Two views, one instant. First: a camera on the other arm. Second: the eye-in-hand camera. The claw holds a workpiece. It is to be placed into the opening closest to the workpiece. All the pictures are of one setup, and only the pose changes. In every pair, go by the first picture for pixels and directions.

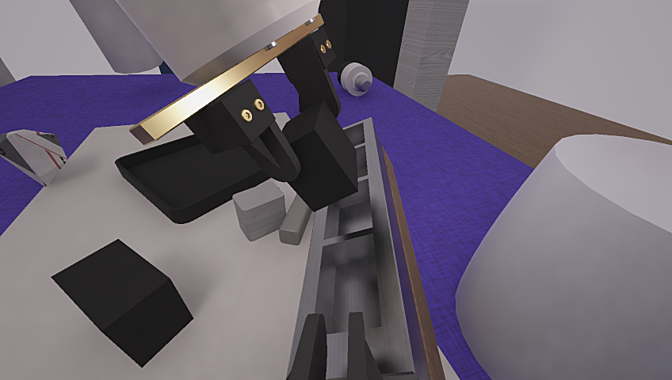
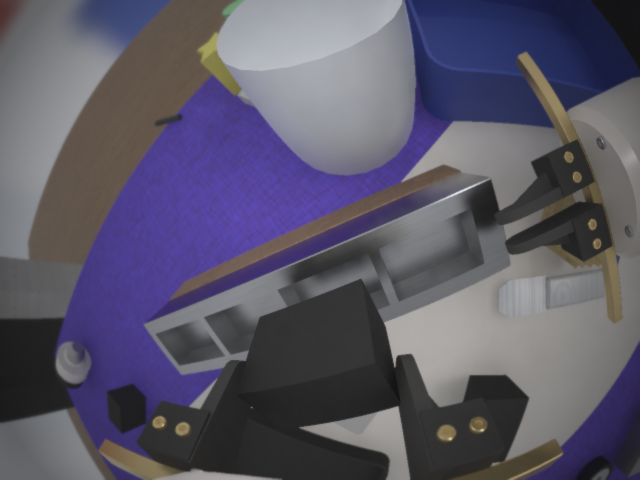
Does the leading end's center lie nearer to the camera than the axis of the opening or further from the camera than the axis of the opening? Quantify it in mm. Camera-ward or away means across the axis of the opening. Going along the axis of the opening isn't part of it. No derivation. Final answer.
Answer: 2.9 mm further
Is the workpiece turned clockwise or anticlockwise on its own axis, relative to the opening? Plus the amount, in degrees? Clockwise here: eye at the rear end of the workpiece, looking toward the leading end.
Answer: 1° anticlockwise
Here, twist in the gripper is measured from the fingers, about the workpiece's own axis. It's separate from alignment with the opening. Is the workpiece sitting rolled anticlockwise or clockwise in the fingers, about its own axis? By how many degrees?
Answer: 21° anticlockwise
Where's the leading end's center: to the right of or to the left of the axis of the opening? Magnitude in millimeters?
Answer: 1.9 mm right
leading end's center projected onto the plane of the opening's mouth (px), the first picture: (349, 202)

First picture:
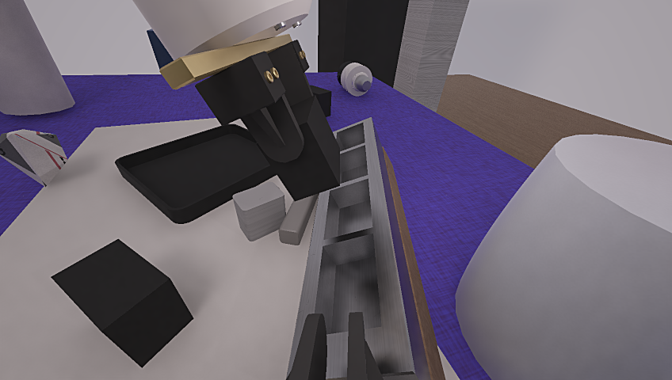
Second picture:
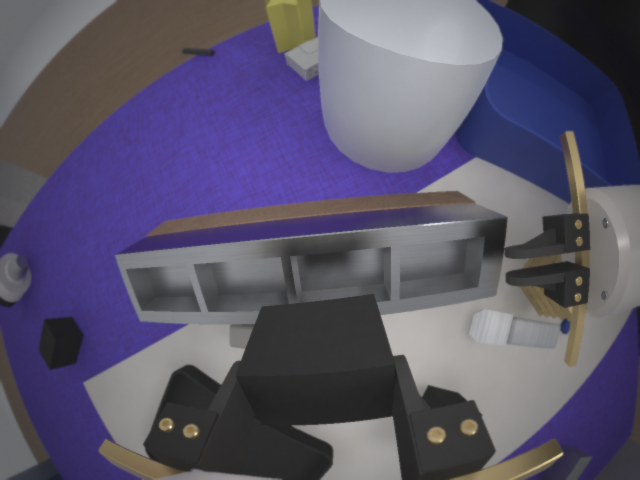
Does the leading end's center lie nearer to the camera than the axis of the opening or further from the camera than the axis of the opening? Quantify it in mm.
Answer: 14.0 mm further
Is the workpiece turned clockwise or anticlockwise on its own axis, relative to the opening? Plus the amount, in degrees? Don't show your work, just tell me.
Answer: 2° anticlockwise
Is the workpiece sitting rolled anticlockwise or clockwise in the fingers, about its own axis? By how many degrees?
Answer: 2° anticlockwise
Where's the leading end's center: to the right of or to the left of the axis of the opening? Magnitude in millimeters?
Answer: 5.8 mm left
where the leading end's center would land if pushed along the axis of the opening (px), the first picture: (334, 199)

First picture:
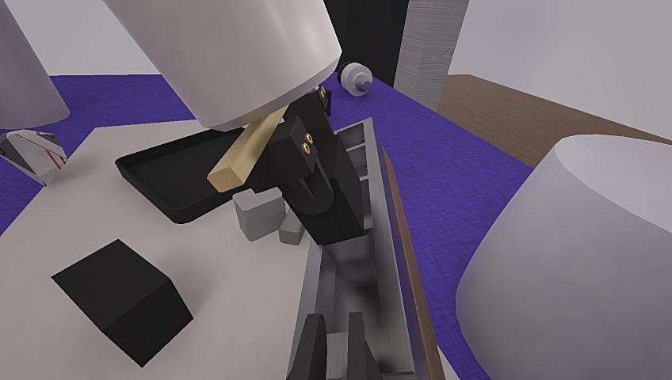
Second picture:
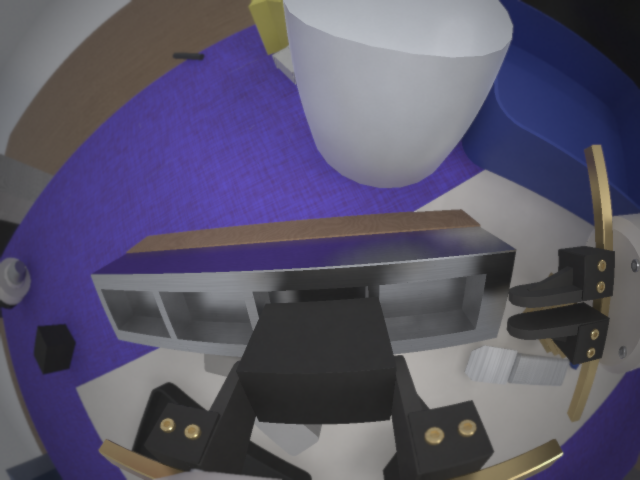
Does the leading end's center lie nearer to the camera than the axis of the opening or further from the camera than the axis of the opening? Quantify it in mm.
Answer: 3.3 mm nearer
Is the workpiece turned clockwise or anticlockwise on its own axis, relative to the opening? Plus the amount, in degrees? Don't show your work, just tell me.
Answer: 0°
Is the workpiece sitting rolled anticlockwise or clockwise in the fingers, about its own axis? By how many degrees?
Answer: 0°
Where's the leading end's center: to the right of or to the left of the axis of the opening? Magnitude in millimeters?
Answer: 5.2 mm left
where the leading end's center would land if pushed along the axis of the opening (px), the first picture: (342, 212)

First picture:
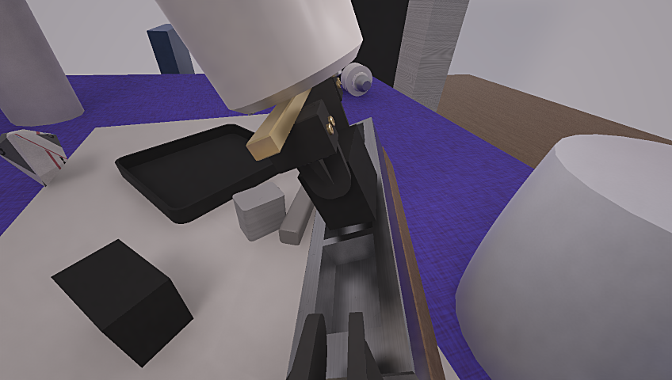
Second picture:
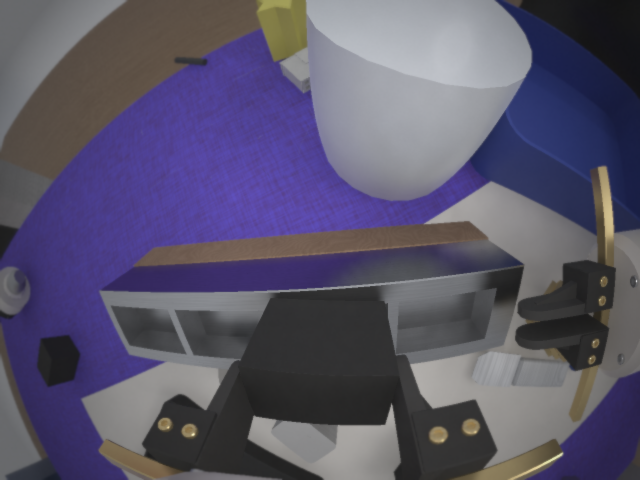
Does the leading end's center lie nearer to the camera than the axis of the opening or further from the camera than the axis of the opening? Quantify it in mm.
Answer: 0.5 mm further
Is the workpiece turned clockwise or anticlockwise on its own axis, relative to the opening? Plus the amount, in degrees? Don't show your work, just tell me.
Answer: 5° clockwise
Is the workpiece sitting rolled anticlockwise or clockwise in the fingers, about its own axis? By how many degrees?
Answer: 5° clockwise
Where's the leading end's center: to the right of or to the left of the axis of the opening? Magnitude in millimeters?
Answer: 6.1 mm right
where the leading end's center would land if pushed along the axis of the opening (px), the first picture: (356, 201)

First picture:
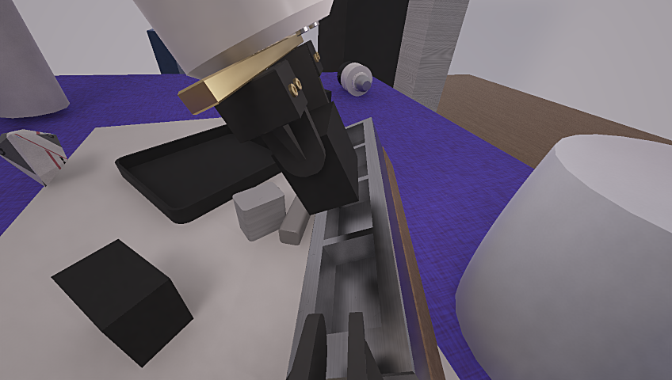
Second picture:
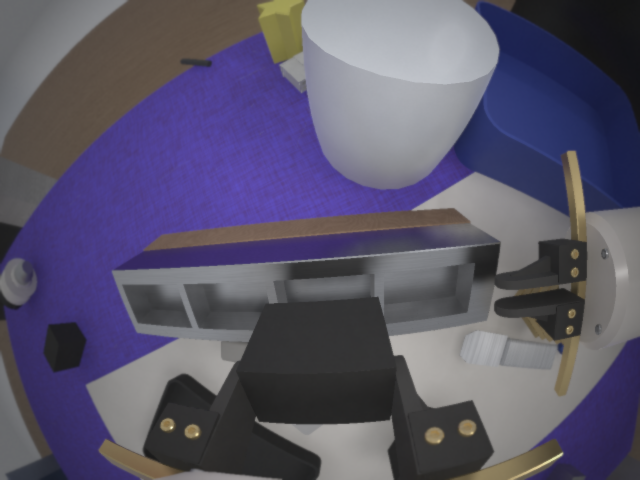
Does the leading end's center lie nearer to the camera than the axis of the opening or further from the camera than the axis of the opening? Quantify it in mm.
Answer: 0.0 mm
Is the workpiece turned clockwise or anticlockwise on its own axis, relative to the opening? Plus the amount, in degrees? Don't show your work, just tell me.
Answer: 0°
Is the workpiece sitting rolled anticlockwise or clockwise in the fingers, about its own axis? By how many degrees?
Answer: 0°
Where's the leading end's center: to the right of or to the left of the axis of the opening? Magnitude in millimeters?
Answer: 0.0 mm
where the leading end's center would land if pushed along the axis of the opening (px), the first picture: (348, 206)
